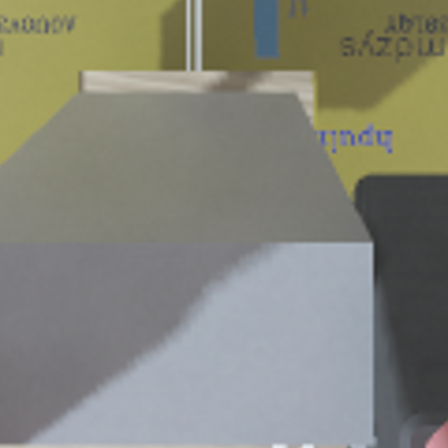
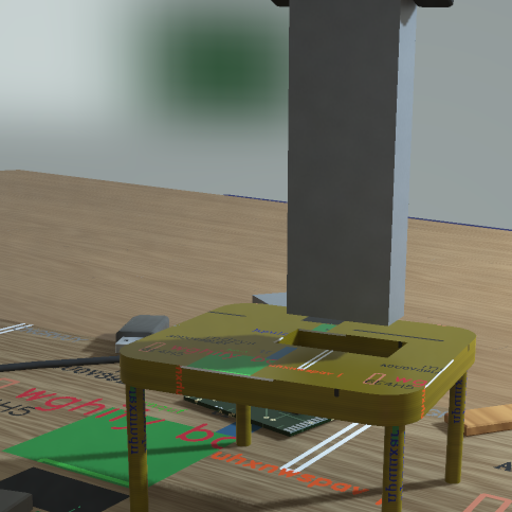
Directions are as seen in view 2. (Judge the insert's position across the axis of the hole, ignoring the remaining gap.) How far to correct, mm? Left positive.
1 mm
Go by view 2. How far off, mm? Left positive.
-1 mm
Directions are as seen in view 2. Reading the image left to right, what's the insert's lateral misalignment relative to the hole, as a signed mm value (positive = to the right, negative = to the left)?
+1 mm
